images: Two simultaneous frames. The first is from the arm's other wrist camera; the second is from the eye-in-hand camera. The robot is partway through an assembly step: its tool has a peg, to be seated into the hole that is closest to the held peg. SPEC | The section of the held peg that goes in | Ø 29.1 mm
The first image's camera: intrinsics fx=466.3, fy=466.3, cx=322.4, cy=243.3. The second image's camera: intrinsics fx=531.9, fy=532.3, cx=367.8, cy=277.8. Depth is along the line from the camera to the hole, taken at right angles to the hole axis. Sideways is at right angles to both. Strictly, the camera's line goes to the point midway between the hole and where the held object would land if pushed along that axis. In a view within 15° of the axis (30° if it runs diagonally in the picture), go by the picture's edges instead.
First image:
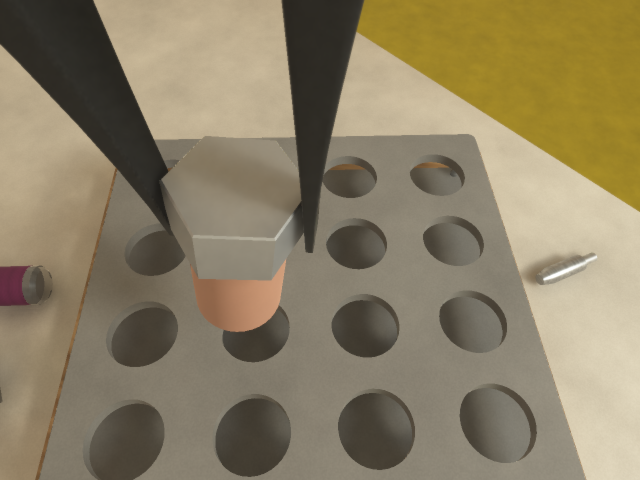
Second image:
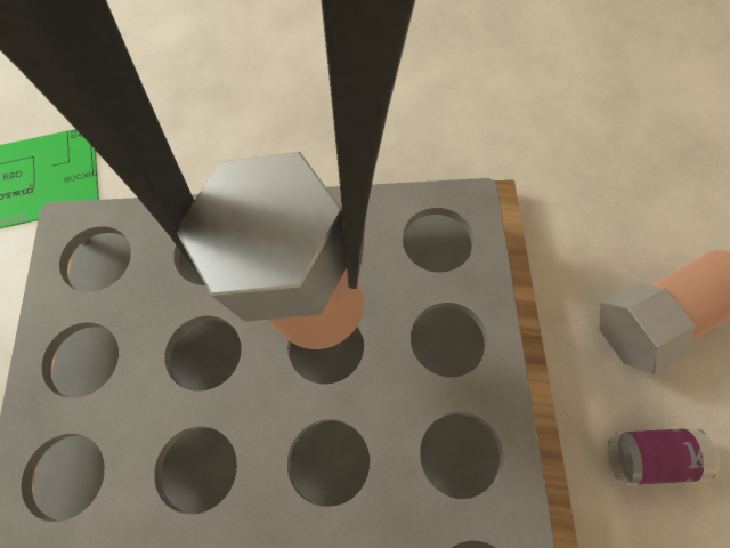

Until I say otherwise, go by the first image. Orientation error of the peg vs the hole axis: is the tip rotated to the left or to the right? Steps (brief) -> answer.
Tip at [239, 295]
50 mm back along its center line: [238, 209]
If it were straight, that would be at [215, 208]
The difference has a component of 21.9 px to the right
At about 3.84 px/mm, that's 21.9 / 3.84 = 5.7 mm
Its top leans asin(5.7 / 50) = 7° that way, so its tip points to the left
Answer: left
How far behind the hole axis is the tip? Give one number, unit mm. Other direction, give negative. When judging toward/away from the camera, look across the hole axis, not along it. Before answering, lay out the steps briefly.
The first image: tip at [239, 295], hole at [255, 328]
The second image: tip at [320, 305], hole at [325, 345]
Let g be the gap along the axis, d the offset away from the first image's camera, and s the offset to the right in the first image
s ≈ -2.8 mm
In the first image it looks 12.7 mm out along the axis: 0.4 g + 0.91 d + 0.02 s = 12.7
In the second image it looks 12.4 mm out along the axis: 0.26 g - 0.96 d + 0.08 s = 12.4
Solving: g = 38.2 mm, d = -2.8 mm
Answer: -2.8
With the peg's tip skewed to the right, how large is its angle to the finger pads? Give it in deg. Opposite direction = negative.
-7
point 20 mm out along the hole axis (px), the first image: [250, 308]
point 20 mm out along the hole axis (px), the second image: [320, 331]
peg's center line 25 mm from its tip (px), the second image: [299, 278]
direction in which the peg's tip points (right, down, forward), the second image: [0.14, 0.35, 0.92]
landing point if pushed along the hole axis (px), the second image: [330, 336]
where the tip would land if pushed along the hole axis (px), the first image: [250, 336]
